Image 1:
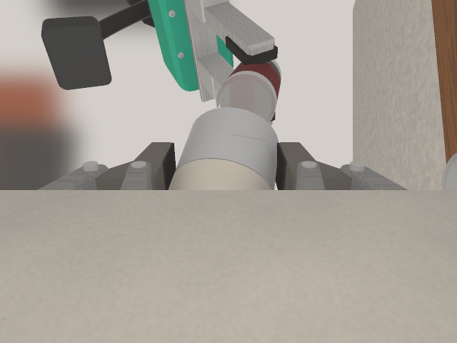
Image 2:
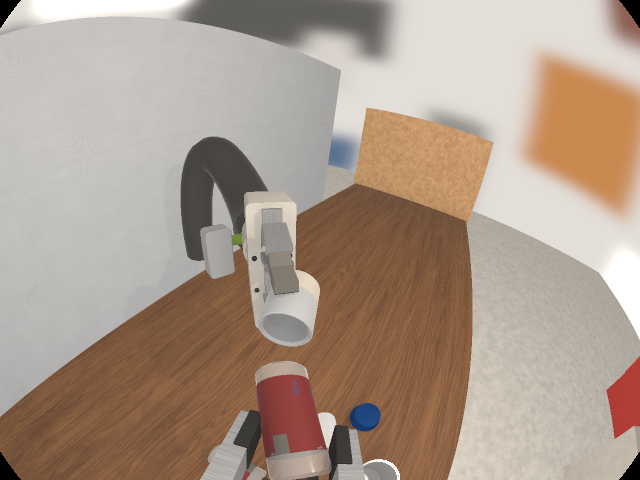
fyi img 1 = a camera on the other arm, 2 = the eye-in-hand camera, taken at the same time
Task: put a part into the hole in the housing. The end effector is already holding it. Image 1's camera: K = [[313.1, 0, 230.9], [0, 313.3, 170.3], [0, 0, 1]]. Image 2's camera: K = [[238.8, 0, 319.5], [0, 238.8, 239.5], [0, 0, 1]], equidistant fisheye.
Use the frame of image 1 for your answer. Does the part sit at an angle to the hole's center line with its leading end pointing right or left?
left
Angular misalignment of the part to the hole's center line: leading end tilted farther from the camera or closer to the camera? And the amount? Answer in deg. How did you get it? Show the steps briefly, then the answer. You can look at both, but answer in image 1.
Leading end at (244, 106)
50 mm back along its center line: (256, 82)
If it were straight, that would be at (256, 55)
The difference has a component of 23.5 px farther from the camera
At about 1.43 px/mm, that's 23.5 / 1.43 = 16.4 mm
Its rear end leans asin(16.4 / 50) = 19° that way, so its leading end points closer to the camera
So: closer, 19 degrees
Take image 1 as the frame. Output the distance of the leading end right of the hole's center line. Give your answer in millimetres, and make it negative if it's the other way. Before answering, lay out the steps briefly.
Leading end at (244, 106), hole at (233, 142)
Gap along the axis ≈ 31.2 mm
Pushed straight in, it lands at (234, 149)
Its miss has a component of 2.5 px right
Scale that way ≈ 2.28 px/mm
Offset = 2.5 / 2.28 = 1.1 mm
So: 1.1
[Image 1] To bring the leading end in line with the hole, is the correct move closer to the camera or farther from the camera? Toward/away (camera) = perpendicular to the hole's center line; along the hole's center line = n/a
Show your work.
Image 1: leading end at (244, 106), hole at (233, 142)
Image 2: leading end at (280, 371), hole at (284, 331)
Let g be the gap along the axis, d the offset away from image 1's camera, and s the offset to the right in image 1
s ≈ 1.1 mm
In image 1 it looks 19.2 mm out along the axis: 0.71 g - 0.7 d = 19.2
In image 2 it looks 4.3 mm across the axis (right is positive): 0.93 d + 0.37 s = 4.3
Solving: g = 31.2 mm, d = 4.2 mm
So: closer
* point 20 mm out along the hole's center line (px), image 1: (240, 113)
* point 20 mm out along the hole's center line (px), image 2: (277, 355)
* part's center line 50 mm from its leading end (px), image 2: (295, 450)
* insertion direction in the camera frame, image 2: [0.11, -0.51, 0.85]
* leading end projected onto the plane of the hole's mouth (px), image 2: (290, 332)
